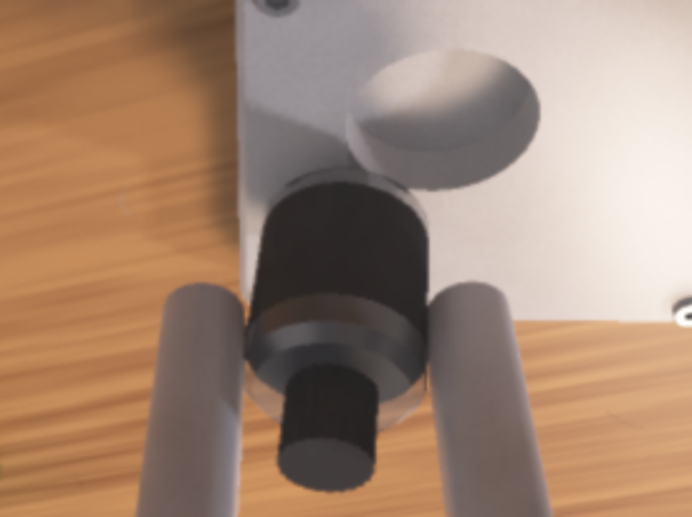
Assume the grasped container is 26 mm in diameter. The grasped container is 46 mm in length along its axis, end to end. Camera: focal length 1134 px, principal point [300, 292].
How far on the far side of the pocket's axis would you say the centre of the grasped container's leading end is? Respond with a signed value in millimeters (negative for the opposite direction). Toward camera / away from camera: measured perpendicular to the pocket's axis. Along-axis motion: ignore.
15.5
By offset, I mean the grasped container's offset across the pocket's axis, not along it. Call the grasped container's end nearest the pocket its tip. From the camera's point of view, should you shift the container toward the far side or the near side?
The near side
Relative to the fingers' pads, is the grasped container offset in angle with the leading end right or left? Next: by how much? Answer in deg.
Right, 5.1°
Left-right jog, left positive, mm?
-15.8 mm
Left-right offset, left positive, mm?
15.8 mm
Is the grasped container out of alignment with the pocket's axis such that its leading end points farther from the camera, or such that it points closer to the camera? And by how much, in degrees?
Farther, 4.5°
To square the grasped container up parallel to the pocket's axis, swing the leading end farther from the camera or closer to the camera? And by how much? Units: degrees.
Closer, 4.5°
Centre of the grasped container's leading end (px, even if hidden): [346, 221]
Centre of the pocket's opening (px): [442, 125]
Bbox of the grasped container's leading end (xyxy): [277, 169, 416, 268]
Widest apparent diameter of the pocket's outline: 196 px
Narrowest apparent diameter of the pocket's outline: 139 px
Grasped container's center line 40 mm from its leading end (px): [328, 429]
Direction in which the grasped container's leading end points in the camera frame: [0.09, -0.74, 0.66]
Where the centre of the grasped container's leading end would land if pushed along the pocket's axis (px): [345, 204]
